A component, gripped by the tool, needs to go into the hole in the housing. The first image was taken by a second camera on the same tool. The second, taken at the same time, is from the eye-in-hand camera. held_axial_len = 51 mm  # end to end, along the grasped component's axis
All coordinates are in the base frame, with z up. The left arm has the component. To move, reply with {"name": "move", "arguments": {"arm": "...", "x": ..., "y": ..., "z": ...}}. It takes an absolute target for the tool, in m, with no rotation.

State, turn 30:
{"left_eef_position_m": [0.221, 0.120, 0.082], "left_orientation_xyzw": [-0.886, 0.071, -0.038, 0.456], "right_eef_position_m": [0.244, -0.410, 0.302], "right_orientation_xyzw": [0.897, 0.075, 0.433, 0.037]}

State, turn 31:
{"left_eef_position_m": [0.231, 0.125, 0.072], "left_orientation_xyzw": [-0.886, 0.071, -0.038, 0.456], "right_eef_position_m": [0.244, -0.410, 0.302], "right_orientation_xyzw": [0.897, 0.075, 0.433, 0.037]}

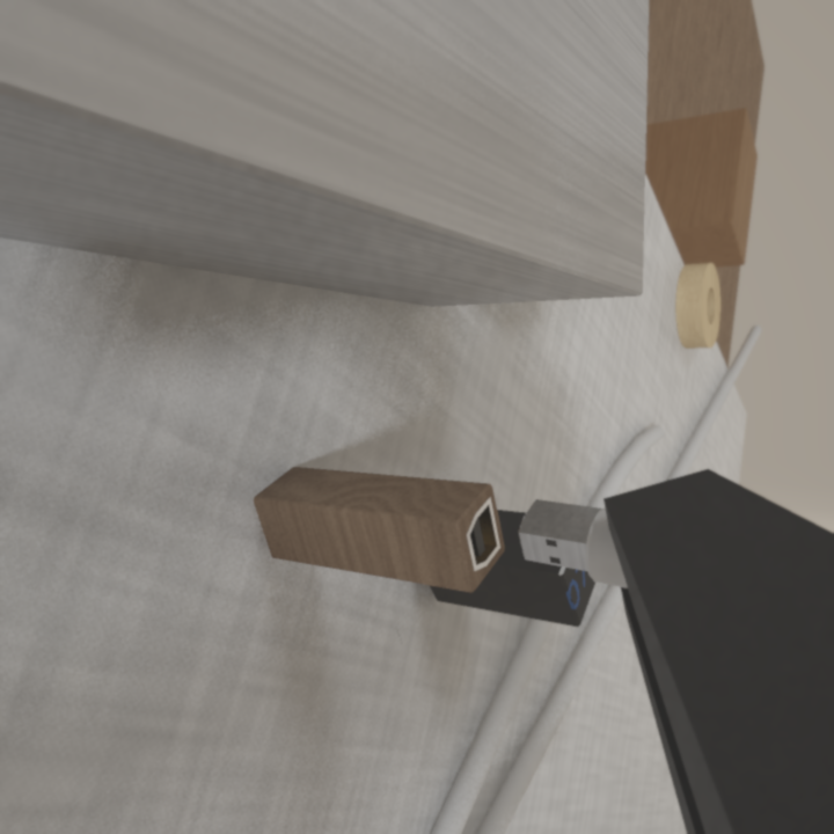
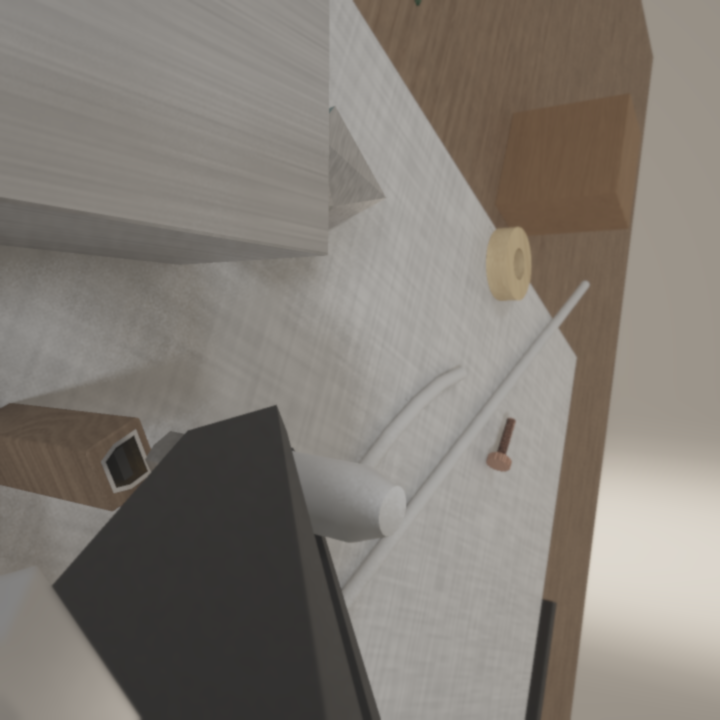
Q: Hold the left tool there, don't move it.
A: {"name": "move", "arguments": {"arm": "left", "x": 0.231, "y": 0.125, "z": 0.072}}

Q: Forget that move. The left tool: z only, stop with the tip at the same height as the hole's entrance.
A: {"name": "move", "arguments": {"arm": "left", "x": 0.231, "y": 0.125, "z": 0.065}}
